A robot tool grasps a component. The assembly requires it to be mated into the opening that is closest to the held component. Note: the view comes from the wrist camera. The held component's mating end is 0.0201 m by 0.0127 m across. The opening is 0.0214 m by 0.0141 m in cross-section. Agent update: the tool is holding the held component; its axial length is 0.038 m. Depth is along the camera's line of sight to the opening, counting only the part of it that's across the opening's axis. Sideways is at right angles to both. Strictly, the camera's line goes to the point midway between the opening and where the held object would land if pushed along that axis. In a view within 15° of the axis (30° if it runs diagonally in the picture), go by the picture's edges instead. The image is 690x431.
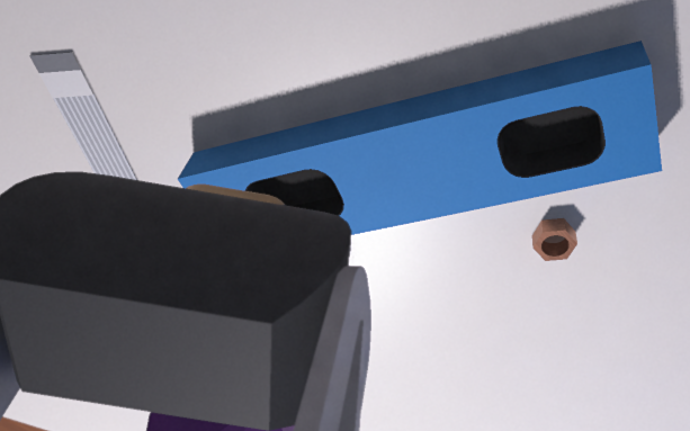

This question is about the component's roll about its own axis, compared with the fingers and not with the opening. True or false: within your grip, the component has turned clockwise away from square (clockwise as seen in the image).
True
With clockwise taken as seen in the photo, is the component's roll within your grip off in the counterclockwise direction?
No
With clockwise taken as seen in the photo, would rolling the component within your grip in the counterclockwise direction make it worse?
No
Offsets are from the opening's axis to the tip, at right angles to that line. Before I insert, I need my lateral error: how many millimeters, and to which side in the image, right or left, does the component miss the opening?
9.0 mm, left
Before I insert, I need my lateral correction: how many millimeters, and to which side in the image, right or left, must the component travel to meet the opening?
9.0 mm, right
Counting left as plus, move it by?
-9.0 mm
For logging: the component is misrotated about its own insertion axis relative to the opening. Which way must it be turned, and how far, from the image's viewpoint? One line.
counterclockwise 25 degrees
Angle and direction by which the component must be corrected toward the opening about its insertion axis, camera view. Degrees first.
25° counterclockwise
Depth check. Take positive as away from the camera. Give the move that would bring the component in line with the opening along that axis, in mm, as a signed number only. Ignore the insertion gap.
+13.9
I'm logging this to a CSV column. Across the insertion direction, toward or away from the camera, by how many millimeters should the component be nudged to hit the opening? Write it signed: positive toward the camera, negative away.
-13.9
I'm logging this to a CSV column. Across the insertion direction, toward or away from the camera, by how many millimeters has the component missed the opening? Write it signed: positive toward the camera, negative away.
13.9
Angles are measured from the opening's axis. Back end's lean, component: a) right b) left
b
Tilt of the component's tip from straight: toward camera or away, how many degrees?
Away, 8°
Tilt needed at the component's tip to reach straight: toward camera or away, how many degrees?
Toward, 8°
